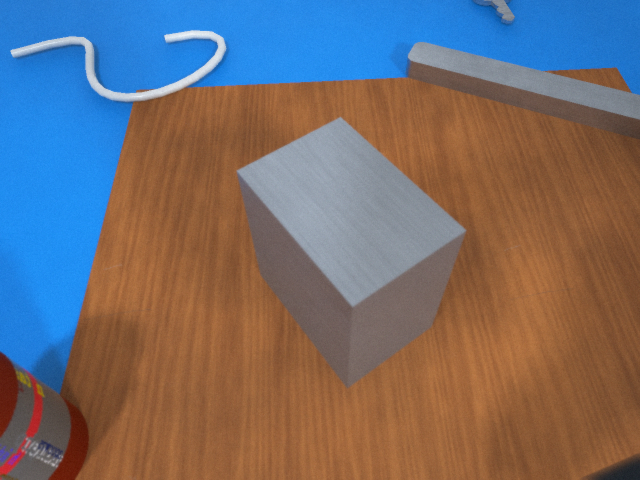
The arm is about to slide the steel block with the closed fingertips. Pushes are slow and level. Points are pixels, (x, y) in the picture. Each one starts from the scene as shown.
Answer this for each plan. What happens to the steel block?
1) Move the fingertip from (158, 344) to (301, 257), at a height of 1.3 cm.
It slides, and turns clockwise by about 40° (seen from above).
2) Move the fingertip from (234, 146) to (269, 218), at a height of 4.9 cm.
It slides, and turns counterclockwise by about 25° (seen from above).
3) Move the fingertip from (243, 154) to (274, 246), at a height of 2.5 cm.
It slides, and turns counterclockwise by about 20° (seen from above).
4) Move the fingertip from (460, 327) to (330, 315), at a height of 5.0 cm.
It slides, and turns clockwise by about 30° (seen from above).
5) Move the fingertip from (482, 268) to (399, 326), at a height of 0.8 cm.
It slides, and turns clockwise by about 35° (seen from above).
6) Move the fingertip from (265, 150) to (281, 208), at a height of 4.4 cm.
It slides, and turns counterclockwise by about 15° (seen from above).
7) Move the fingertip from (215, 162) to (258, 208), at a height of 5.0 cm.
It slides, and turns counterclockwise by about 15° (seen from above).
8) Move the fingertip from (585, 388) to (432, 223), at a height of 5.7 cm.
It slides, and turns counterclockwise by about 20° (seen from above).
